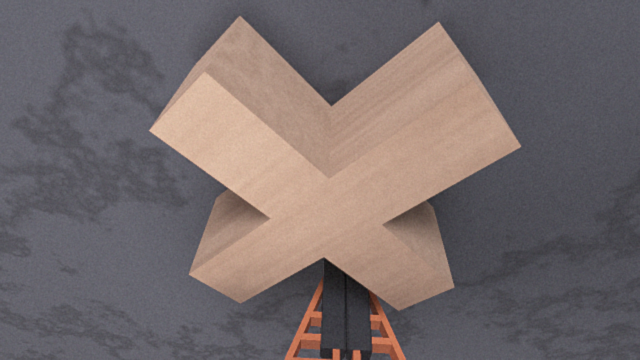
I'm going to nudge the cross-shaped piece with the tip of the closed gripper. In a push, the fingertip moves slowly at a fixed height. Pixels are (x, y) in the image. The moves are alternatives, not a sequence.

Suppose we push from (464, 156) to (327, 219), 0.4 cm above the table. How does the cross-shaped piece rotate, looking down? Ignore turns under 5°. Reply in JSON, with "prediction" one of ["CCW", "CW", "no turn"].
{"prediction": "CW"}

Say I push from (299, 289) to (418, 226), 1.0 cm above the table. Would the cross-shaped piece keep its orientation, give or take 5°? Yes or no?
No

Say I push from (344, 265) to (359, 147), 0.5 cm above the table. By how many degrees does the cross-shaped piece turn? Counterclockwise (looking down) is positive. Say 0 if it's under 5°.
21

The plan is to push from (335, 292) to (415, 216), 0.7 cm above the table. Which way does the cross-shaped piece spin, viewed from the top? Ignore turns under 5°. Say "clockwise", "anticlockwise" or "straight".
anticlockwise

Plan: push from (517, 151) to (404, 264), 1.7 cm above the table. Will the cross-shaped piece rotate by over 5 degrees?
Yes

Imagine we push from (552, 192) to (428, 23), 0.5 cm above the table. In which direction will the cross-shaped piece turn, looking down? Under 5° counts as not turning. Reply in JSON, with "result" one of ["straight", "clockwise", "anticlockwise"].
{"result": "anticlockwise"}

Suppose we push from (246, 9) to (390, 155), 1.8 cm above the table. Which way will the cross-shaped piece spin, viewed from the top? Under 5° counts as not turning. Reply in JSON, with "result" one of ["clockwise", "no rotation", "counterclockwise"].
{"result": "clockwise"}
